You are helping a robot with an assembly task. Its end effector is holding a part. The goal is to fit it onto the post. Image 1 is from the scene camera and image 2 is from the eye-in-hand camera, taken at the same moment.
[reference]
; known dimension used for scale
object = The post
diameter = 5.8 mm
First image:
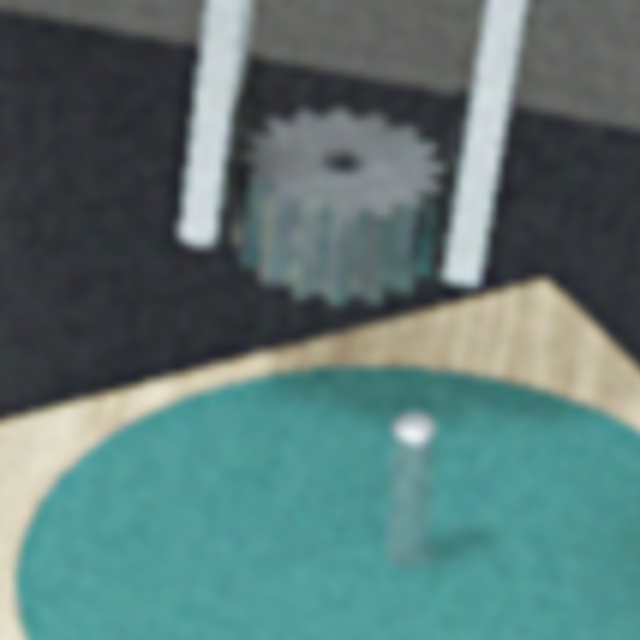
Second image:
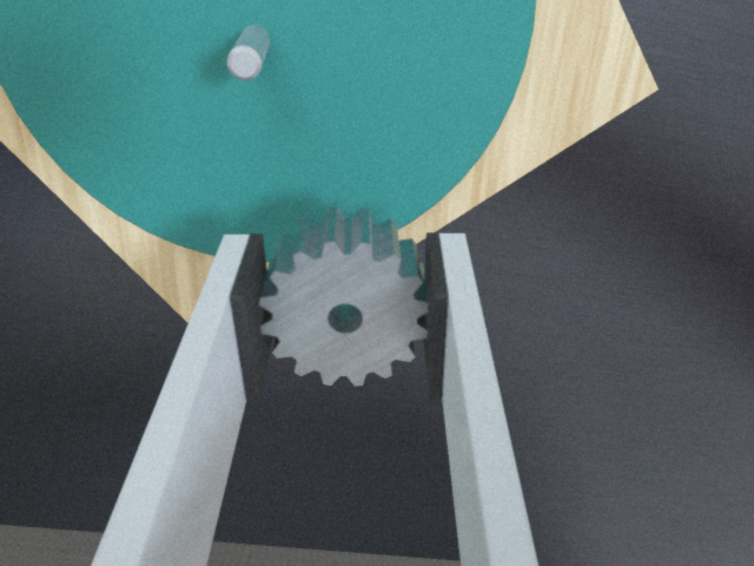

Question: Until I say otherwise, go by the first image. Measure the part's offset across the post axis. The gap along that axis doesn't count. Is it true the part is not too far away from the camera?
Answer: No
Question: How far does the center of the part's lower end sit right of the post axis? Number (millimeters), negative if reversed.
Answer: -13.4
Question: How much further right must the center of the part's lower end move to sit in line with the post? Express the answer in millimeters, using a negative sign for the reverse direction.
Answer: 13.4
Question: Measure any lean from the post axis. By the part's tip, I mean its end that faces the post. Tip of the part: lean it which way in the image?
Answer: Right
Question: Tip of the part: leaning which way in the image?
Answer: Left
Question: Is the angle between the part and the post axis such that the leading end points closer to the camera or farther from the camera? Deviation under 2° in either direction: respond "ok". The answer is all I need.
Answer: ok
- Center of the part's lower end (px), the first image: (334,247)
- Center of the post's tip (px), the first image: (415,423)
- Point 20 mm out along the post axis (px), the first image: (422,308)
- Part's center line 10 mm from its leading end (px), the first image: (340,192)
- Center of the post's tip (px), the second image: (243,64)
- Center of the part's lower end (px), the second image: (346,277)
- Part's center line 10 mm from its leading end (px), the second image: (345,303)
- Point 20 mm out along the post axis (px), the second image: (230,92)
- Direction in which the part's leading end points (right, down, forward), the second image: [-0.02, -0.50, 0.87]
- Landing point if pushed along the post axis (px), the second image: (346,271)
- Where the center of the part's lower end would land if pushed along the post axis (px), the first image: (334,260)
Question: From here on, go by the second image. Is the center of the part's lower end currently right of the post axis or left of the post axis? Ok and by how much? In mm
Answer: 21.9 mm right
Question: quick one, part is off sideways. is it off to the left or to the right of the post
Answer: to the right
